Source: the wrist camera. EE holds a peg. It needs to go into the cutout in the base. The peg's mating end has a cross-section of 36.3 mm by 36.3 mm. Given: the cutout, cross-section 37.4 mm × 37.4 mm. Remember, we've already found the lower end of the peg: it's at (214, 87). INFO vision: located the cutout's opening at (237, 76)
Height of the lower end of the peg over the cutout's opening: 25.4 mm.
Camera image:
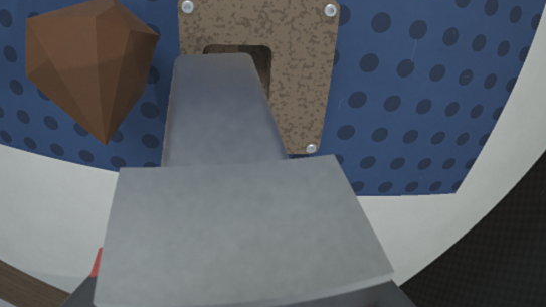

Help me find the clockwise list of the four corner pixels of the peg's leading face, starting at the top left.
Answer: (176, 56), (249, 54), (248, 115), (181, 118)

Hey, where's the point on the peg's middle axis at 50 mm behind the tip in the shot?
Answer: (221, 155)

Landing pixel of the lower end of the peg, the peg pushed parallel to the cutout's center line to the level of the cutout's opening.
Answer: (218, 64)

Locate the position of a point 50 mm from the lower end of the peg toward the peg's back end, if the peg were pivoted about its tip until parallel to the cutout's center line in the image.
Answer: (202, 157)

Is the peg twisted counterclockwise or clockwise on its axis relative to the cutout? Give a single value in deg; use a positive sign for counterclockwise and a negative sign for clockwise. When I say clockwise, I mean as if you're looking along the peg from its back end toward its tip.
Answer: 0.0

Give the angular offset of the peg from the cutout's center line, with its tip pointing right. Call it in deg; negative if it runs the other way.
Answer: -7.5

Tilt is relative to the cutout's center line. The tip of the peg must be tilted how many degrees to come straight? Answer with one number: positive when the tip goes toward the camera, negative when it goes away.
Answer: +2.1°

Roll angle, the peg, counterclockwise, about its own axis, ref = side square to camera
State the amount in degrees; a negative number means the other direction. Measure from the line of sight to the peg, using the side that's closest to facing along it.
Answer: -3.5

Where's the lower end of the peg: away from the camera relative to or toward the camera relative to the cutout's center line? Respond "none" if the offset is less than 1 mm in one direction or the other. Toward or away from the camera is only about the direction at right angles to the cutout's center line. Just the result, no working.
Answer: toward

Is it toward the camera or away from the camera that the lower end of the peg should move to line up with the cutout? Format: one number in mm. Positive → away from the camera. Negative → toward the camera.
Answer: 5.6
